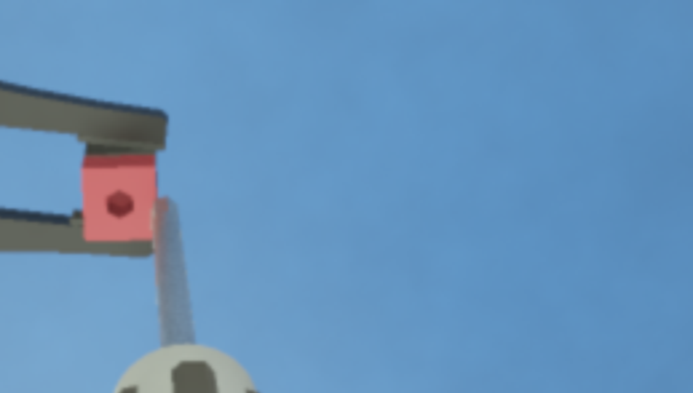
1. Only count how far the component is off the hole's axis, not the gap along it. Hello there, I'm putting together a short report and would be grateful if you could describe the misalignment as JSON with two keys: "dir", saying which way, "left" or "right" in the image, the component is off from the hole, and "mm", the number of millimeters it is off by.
{"dir": "right", "mm": 9.3}
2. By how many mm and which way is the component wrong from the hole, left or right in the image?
9.3 mm right
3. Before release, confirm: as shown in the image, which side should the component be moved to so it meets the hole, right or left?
Left
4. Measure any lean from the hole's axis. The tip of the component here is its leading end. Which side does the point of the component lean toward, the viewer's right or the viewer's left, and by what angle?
The viewer's left, 2.1°
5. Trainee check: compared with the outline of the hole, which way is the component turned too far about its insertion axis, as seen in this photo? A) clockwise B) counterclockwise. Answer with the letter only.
A
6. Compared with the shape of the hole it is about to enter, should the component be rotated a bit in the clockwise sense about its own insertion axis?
No
